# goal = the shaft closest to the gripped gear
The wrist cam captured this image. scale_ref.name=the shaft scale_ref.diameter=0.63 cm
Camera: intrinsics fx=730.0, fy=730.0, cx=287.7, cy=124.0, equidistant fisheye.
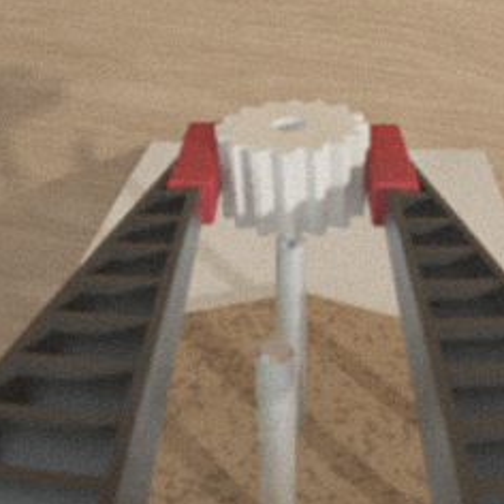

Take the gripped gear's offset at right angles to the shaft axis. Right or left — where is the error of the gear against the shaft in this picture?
Right
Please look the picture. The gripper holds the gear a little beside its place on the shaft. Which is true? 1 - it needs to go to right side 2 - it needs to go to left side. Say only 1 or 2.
2
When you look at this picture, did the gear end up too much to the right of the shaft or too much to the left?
right
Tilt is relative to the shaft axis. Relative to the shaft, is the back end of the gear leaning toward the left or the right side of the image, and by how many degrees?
Toward the left side, 2 degrees
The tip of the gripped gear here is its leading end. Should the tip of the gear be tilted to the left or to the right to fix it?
The tip should be tilted to the left.
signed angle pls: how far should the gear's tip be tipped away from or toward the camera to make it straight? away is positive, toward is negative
+2°
